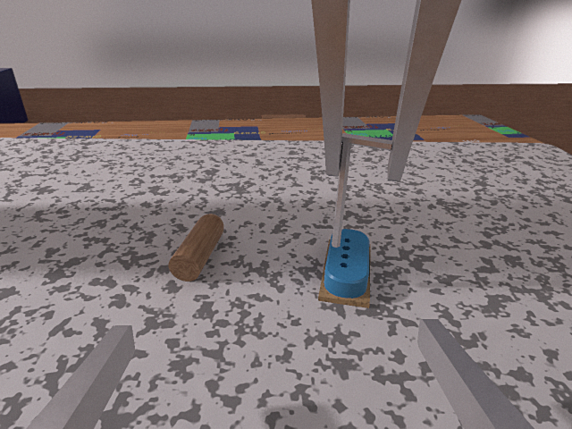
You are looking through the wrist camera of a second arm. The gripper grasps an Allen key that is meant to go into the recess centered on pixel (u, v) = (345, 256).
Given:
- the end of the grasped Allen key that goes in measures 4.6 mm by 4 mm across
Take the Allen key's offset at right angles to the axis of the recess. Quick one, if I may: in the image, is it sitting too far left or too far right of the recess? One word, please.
left
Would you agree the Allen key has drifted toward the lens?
Yes
